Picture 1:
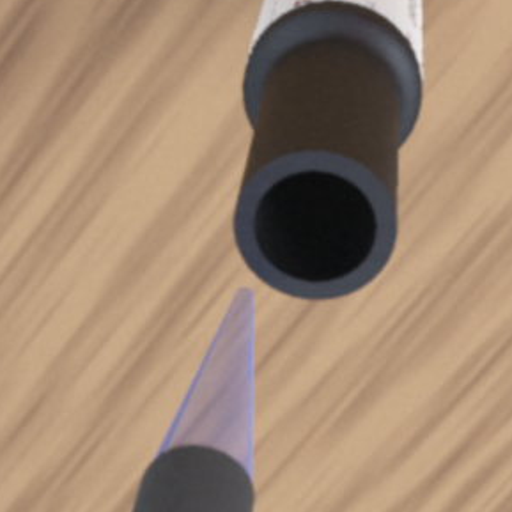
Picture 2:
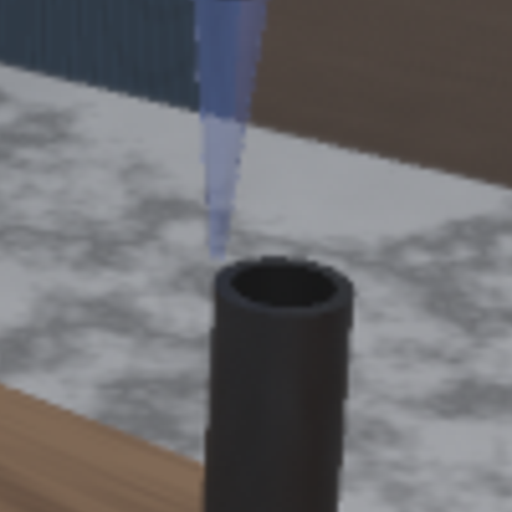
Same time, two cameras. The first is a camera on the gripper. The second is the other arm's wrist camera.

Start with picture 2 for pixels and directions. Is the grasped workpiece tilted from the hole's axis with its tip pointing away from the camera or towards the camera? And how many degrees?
towards, 1°
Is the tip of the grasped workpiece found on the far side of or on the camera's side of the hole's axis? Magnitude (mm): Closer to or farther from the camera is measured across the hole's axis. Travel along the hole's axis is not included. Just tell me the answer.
far side, 6.5 mm
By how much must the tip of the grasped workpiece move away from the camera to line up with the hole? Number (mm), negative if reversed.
-6.5
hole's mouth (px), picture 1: [315, 227]
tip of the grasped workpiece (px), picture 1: [244, 294]
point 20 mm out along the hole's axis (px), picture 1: [302, 327]
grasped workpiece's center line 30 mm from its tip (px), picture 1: [204, 465]
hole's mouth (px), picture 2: [283, 285]
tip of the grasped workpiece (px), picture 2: [216, 256]
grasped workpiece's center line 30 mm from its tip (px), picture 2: [229, 14]
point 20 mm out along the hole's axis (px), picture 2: [294, 123]
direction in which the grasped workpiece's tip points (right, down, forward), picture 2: [-0.02, 0.95, 0.33]
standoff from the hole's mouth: 0.2 mm
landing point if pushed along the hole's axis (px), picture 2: [216, 258]
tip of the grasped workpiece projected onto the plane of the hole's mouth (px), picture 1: [245, 293]
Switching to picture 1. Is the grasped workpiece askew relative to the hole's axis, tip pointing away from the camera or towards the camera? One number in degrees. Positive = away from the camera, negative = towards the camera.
0
